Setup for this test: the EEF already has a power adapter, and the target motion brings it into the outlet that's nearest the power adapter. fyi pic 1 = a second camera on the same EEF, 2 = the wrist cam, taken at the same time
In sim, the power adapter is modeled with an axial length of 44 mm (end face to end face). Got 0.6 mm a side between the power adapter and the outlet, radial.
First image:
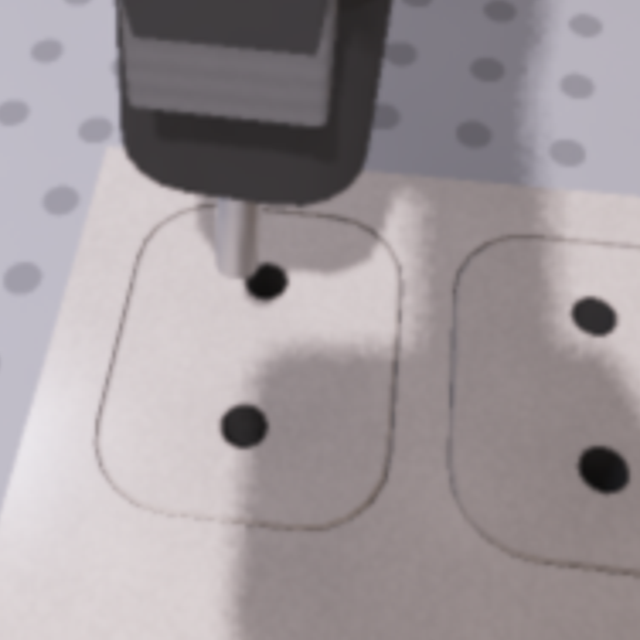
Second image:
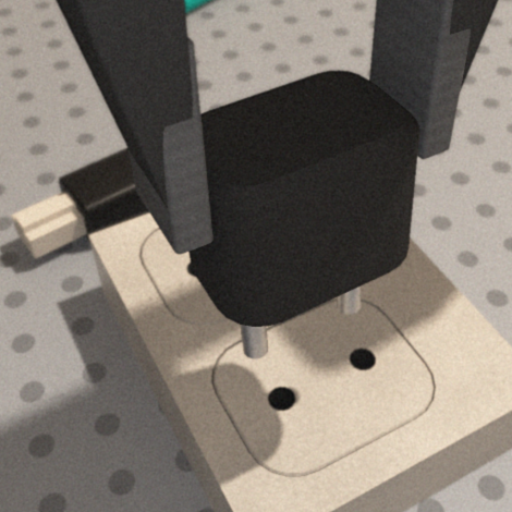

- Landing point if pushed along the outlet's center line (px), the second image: (300, 394)
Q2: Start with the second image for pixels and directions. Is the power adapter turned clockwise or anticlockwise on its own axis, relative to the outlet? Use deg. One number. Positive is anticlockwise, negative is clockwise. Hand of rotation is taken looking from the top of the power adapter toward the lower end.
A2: 0
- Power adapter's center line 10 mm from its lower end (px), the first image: (253, 130)
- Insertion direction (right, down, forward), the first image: [0.03, 0.72, 0.69]
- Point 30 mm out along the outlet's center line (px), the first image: (248, 188)
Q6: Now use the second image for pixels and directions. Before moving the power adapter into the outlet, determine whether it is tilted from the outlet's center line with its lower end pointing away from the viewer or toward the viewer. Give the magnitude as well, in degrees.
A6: 3° toward
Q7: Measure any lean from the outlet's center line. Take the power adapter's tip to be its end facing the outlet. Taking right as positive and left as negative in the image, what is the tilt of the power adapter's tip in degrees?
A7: 3°
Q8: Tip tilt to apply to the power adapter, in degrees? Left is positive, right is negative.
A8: +3°
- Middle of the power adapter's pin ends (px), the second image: (303, 328)
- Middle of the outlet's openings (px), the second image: (323, 378)
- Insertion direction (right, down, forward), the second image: [-0.01, 0.70, 0.71]
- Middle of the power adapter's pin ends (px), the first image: (249, 192)
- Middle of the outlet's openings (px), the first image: (255, 350)
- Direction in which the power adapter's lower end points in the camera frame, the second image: [0.04, 0.74, 0.68]
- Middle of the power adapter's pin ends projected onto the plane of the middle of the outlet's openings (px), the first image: (254, 306)
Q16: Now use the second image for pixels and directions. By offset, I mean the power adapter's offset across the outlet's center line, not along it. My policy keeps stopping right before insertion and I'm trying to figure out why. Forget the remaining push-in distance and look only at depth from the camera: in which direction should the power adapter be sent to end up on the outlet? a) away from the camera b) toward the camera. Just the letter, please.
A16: a
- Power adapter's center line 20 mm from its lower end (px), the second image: (300, 248)
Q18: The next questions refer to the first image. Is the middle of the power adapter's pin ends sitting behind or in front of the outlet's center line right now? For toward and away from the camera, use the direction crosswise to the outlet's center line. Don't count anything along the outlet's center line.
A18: Behind
